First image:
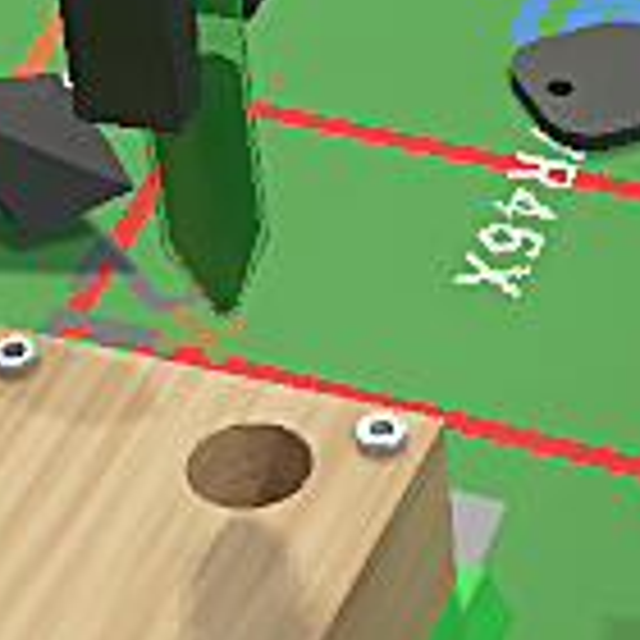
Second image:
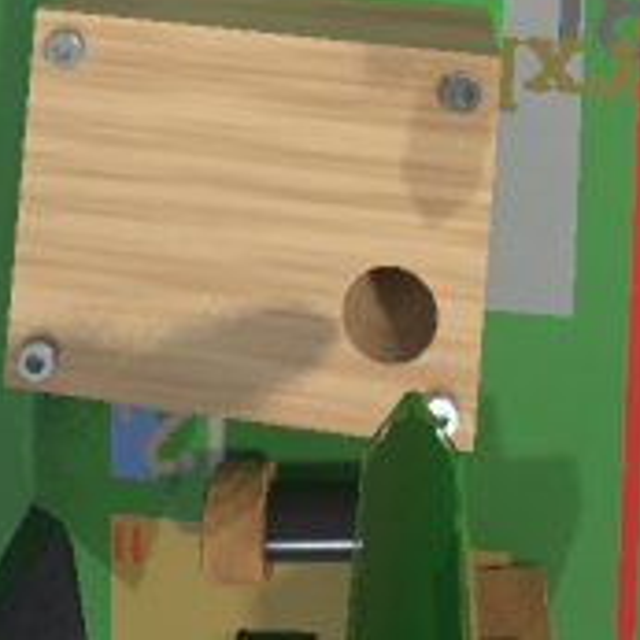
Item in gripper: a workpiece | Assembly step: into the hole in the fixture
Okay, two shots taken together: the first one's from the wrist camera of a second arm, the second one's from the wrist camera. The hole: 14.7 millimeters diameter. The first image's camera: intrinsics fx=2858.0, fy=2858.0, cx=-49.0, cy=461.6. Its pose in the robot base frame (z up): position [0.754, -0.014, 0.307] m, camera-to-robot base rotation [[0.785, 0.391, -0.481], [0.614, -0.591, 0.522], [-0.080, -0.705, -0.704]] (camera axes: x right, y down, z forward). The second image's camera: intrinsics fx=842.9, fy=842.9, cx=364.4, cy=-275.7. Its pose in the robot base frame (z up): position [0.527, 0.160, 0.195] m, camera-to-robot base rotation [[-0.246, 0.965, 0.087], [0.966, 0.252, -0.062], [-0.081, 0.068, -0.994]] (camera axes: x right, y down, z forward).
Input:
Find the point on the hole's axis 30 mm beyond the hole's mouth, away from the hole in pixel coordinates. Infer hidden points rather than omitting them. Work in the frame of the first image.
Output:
(221, 262)
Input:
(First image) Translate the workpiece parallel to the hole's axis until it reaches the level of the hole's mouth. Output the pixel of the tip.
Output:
(243, 440)
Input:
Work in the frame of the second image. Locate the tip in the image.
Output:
(413, 401)
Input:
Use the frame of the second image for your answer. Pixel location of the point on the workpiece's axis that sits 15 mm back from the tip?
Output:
(411, 505)
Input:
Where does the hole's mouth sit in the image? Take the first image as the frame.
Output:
(249, 465)
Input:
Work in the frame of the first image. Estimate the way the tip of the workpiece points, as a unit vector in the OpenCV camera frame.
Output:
[0.17, 0.73, 0.66]
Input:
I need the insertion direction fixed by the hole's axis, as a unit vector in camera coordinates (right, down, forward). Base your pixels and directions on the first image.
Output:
[0.17, 0.73, 0.66]
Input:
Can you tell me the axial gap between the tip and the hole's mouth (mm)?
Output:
19.5
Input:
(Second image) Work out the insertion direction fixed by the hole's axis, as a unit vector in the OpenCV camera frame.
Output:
[0.07, 0.03, 1.00]
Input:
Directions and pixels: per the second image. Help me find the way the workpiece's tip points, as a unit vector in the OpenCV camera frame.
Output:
[0.07, 0.03, 1.00]
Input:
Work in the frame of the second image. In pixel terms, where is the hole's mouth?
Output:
(390, 315)
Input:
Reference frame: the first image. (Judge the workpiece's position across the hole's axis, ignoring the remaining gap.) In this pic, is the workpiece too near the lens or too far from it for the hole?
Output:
Too far
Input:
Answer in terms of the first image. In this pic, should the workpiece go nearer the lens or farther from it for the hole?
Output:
Nearer
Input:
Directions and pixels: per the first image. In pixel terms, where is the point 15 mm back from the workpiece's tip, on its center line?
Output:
(210, 204)
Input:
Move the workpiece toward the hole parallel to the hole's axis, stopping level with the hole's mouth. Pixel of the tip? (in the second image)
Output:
(415, 302)
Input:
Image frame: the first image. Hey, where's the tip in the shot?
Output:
(225, 311)
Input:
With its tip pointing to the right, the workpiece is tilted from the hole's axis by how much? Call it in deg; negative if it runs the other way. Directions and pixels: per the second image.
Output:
0
